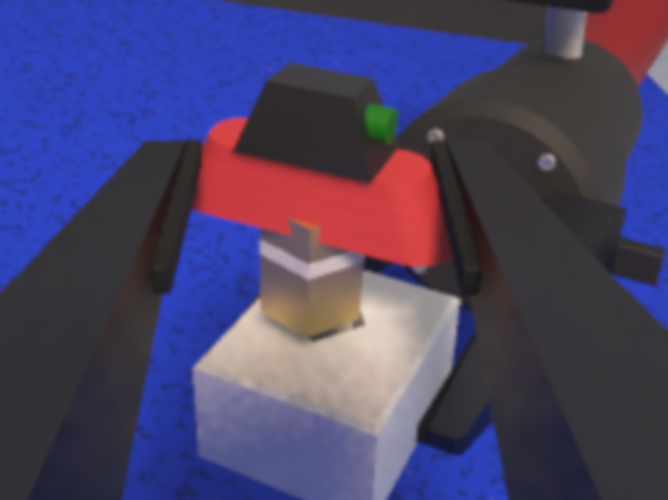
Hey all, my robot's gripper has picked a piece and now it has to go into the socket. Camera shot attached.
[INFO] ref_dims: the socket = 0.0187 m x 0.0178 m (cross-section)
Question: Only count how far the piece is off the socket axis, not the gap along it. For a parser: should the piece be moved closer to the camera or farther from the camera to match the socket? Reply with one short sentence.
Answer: It should be moved farther from the camera.
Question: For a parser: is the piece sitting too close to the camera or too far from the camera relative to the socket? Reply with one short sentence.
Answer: It is too close to the camera.
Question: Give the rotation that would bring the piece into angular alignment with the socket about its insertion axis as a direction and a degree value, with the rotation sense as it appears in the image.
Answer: clockwise 4 deg
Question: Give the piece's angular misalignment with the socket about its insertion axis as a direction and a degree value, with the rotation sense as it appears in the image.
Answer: anticlockwise 4 deg
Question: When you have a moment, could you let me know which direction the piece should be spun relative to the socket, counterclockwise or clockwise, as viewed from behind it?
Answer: Clockwise
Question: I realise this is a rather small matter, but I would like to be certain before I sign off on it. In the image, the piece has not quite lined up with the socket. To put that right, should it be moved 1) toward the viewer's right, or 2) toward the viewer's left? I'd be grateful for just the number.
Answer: 1
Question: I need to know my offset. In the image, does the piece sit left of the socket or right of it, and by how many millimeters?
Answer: Left of it, 2.0 mm
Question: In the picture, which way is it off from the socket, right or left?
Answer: left
